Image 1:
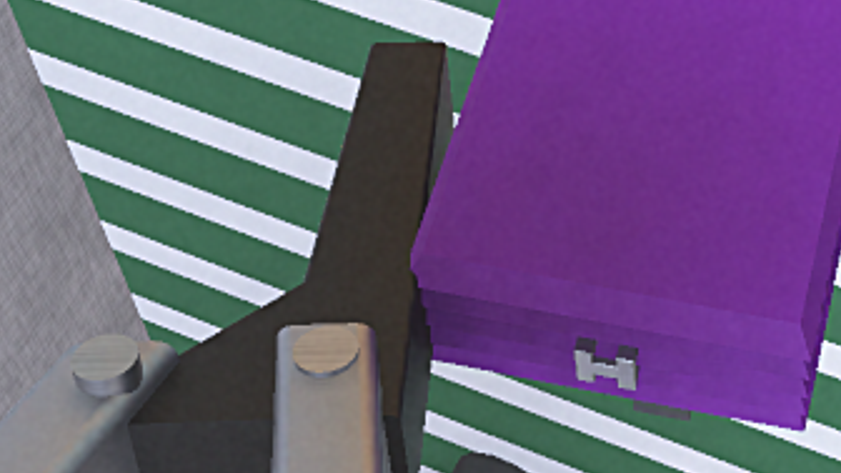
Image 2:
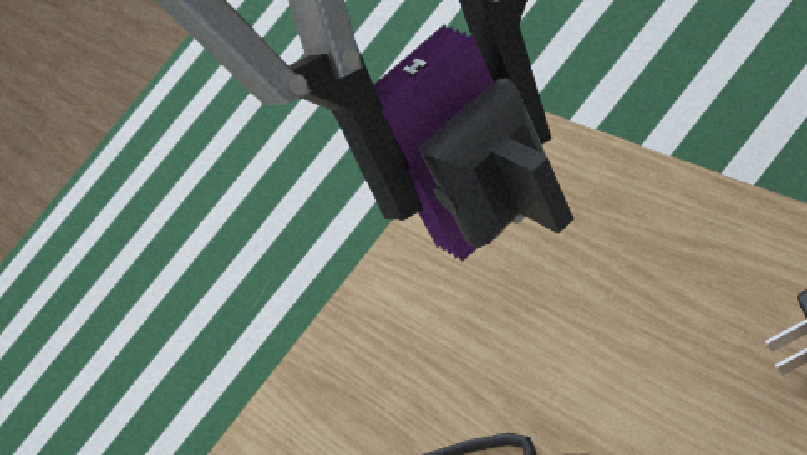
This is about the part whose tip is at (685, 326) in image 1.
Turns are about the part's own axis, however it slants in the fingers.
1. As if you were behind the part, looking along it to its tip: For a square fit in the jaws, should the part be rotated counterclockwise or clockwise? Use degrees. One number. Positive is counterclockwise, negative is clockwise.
14
